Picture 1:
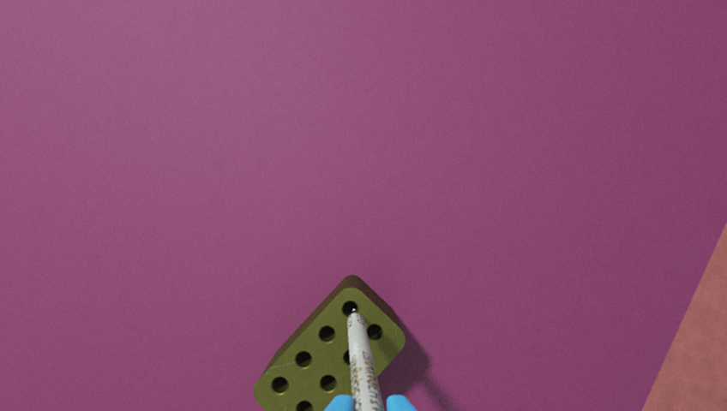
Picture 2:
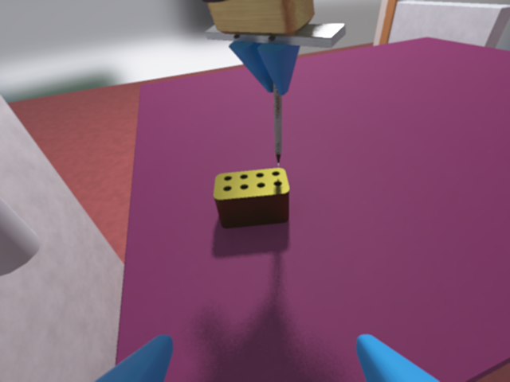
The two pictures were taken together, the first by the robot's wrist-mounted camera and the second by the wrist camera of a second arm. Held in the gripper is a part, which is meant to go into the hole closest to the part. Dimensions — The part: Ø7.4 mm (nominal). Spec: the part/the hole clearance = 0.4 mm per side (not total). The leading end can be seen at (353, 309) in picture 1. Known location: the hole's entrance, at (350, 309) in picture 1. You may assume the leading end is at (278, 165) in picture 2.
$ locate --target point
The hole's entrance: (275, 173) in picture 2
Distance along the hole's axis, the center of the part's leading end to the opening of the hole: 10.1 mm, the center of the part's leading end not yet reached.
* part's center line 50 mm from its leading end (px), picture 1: (360, 352)
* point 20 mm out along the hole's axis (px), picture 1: (349, 320)
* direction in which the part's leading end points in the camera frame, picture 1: [-0.07, 0.02, 1.00]
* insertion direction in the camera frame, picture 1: [-0.02, 0.06, 1.00]
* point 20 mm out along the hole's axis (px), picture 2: (275, 158)
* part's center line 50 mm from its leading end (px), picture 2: (278, 124)
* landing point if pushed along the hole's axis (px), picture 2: (278, 173)
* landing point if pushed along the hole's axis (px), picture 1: (354, 304)

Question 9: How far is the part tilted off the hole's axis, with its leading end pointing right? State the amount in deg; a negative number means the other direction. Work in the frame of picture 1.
-3

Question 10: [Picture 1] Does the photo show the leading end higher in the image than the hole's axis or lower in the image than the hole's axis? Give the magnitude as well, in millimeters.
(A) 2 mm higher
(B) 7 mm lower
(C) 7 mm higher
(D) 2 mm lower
A

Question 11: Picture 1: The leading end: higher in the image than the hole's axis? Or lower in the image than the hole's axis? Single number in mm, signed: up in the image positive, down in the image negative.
2

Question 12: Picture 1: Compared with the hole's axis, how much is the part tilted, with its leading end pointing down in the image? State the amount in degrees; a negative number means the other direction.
-2

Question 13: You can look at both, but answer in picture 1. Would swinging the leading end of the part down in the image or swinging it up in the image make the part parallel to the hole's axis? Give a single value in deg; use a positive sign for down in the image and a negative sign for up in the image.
2

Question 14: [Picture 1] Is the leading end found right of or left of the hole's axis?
right

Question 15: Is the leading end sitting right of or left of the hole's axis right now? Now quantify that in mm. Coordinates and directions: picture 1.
right, 2 mm

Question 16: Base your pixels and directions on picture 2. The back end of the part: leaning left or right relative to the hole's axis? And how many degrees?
right, 1°

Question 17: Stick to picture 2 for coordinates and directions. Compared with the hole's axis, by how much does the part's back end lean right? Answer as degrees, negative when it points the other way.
1
